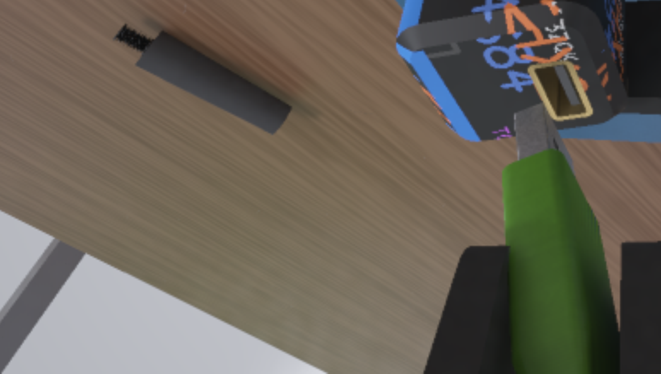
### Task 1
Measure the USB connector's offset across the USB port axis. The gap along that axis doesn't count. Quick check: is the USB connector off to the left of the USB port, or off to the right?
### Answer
It's off to the left.
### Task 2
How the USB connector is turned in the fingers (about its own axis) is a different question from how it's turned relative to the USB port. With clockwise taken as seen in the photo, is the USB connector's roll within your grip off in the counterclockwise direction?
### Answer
Yes
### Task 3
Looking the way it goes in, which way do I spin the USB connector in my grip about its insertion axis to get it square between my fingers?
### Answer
Clockwise
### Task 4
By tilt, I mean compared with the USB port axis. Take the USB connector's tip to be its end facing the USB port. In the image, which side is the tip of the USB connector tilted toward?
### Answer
Left
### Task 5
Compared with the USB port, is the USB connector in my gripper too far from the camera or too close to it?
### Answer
It's too far from the camera.
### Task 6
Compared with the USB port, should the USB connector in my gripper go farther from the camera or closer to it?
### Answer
It should go closer to the camera.
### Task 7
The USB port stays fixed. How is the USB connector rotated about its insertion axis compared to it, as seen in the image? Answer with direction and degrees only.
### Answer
counterclockwise 4 degrees
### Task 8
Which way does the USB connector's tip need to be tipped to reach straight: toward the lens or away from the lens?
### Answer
Toward the lens, by 17°.
